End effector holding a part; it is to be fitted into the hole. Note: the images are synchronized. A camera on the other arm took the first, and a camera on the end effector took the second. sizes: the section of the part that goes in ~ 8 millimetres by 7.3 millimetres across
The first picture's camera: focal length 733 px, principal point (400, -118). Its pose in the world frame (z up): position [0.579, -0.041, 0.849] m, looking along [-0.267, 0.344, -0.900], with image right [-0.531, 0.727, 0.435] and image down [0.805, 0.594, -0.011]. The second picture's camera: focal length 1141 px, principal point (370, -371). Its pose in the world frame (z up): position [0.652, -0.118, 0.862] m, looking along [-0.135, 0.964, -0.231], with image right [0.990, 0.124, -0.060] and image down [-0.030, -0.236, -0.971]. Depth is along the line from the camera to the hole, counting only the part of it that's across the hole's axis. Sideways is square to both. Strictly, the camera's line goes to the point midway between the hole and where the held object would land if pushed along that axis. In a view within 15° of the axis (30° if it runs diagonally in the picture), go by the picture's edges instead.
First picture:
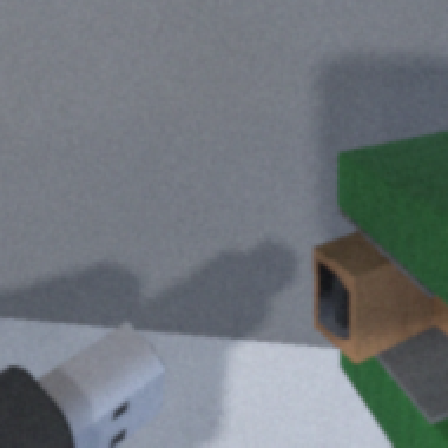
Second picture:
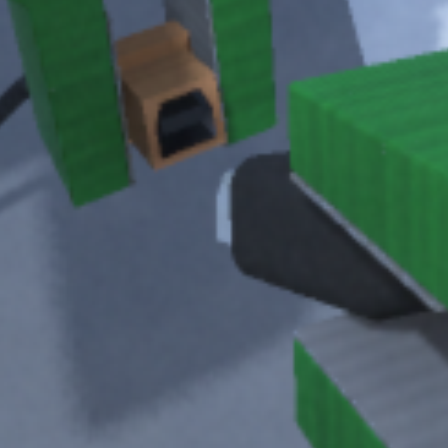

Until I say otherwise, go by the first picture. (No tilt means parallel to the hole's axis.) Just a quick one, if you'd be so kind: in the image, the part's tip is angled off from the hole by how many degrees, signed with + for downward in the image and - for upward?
-12.7°

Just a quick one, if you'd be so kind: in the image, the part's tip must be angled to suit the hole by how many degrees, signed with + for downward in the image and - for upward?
+12.7°

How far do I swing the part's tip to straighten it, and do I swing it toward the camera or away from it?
11.0°, toward the camera

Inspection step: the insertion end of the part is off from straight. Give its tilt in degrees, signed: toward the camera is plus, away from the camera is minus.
-11.0°

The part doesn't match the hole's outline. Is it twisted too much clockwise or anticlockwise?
clockwise

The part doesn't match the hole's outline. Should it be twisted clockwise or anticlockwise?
anticlockwise

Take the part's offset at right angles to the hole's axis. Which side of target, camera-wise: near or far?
Far.

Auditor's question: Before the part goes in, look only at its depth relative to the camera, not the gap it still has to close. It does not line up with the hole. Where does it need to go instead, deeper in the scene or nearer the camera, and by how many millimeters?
Nearer the camera, 0.9 mm
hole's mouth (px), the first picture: (333, 303)
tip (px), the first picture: (145, 369)
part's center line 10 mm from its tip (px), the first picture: (60, 430)
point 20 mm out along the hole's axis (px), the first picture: (186, 365)
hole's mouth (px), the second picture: (184, 121)
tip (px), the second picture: (246, 201)
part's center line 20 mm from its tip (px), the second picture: (316, 217)
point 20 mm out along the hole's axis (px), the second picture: (236, 175)
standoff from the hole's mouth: 24.3 mm
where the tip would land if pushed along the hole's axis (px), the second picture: (182, 133)
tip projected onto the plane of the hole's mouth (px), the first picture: (327, 293)
